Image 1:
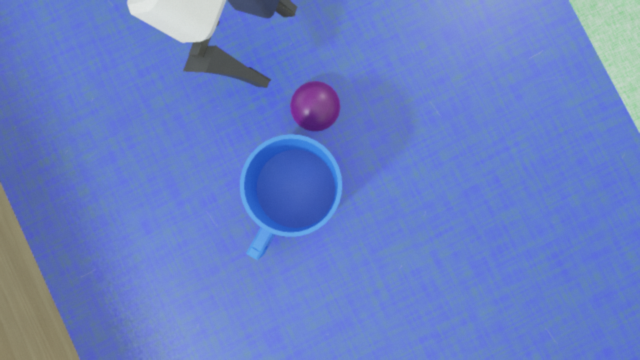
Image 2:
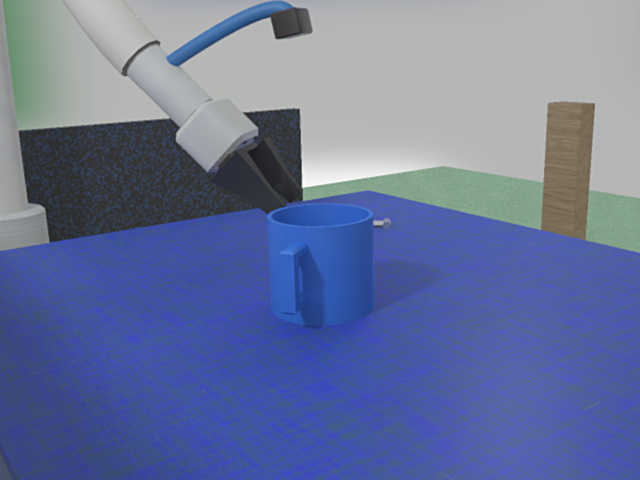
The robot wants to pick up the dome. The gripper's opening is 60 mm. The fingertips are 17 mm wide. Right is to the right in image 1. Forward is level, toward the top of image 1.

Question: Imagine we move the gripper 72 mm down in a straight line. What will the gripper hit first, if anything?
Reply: The table
